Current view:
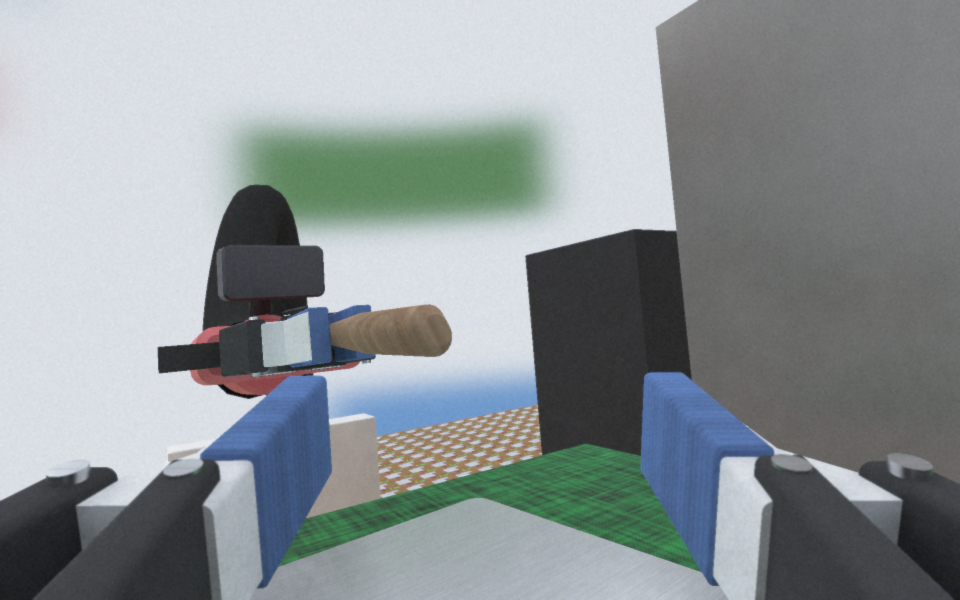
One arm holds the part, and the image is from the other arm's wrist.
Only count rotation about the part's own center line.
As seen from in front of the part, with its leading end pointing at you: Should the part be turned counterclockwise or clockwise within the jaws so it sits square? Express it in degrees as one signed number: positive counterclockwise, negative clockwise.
-27
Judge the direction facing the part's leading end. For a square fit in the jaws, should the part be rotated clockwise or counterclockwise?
clockwise
